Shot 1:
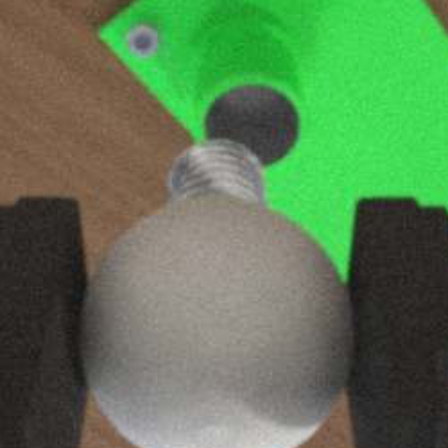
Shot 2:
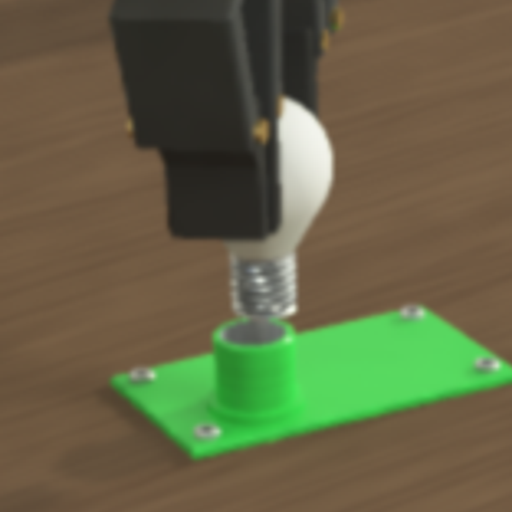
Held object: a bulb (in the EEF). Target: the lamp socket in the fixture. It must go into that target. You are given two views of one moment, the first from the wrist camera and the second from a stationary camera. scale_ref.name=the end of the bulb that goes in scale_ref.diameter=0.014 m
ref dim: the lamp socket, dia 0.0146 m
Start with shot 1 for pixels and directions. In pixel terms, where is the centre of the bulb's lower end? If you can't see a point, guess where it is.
x=217, y=179
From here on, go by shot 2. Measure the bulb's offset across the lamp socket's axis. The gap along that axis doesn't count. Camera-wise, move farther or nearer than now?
Farther
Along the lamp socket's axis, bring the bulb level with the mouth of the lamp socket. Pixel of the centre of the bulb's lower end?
x=265, y=343
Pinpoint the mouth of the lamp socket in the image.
x=253, y=333
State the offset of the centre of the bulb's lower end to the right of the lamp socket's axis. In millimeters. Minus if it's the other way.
2.6
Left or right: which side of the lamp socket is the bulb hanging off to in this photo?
right
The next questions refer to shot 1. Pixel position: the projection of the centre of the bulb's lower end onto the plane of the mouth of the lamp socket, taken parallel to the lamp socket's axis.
x=217, y=150
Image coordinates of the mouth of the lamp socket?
x=251, y=127
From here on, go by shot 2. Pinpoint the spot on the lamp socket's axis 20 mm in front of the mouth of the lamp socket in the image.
x=249, y=246
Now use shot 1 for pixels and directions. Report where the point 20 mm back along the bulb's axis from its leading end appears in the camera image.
x=217, y=267
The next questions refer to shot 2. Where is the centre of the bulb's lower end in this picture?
x=264, y=309
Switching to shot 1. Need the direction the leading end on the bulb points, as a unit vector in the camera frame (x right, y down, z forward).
[0.00, -0.51, 0.86]
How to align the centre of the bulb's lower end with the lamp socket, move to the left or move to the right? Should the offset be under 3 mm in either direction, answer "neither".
right
